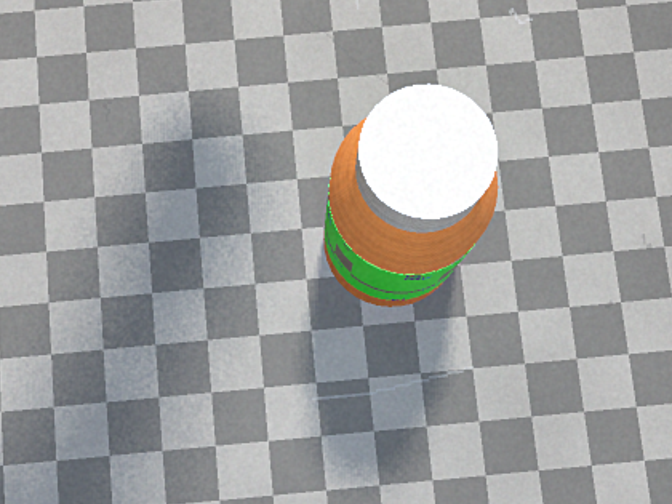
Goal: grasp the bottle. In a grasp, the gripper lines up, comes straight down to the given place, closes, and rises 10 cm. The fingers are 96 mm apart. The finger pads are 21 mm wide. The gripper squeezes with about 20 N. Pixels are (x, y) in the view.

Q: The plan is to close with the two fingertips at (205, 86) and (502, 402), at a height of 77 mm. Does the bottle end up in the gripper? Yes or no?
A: No
